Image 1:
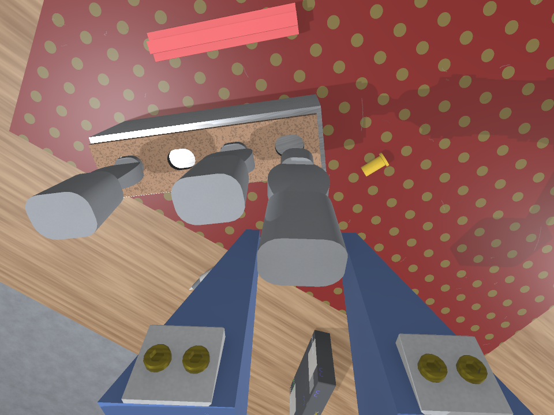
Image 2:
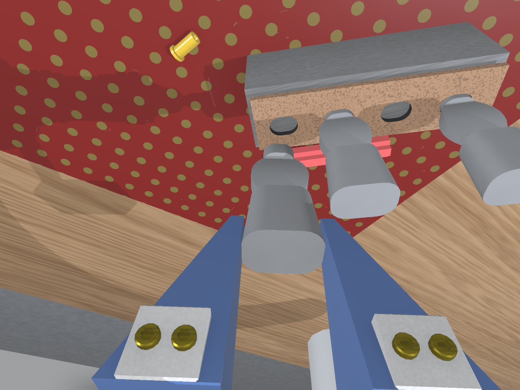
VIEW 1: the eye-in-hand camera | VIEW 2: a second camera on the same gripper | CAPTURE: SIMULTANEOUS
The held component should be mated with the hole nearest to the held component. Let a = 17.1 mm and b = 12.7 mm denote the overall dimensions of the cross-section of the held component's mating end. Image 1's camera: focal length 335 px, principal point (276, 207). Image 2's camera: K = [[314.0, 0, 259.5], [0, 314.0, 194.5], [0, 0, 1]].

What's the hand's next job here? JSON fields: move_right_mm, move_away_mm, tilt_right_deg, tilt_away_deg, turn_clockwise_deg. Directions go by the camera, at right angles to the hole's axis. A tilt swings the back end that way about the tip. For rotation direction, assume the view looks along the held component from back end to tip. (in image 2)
{"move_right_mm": 4.4, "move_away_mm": -0.2, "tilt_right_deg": 0, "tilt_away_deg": 10, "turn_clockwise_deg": -10}
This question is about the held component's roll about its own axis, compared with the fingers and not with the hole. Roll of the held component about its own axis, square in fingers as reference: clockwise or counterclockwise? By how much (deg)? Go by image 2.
0°
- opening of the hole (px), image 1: (289, 145)
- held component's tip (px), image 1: (296, 158)
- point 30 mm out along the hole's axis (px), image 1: (288, 161)
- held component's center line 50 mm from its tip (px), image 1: (299, 215)
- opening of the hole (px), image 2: (283, 126)
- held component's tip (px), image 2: (278, 153)
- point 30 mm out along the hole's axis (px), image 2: (286, 156)
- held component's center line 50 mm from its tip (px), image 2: (280, 207)
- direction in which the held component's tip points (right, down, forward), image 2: [0.03, -0.59, 0.81]
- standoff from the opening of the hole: 26.4 mm
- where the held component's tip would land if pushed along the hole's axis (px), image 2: (276, 127)
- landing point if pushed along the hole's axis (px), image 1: (296, 145)
